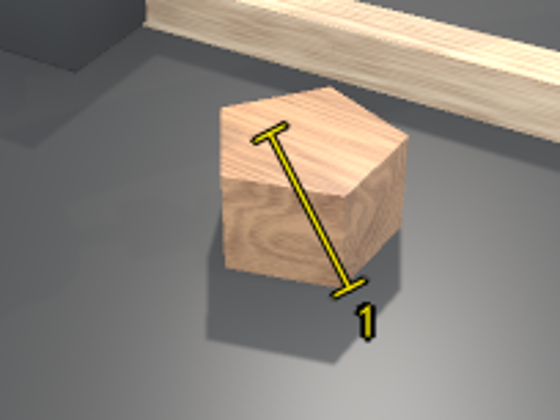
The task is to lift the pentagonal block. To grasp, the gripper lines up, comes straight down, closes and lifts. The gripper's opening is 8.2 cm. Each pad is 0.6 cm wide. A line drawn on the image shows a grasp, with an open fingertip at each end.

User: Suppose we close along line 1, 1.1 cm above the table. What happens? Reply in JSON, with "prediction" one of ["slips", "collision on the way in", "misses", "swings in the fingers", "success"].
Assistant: {"prediction": "success"}
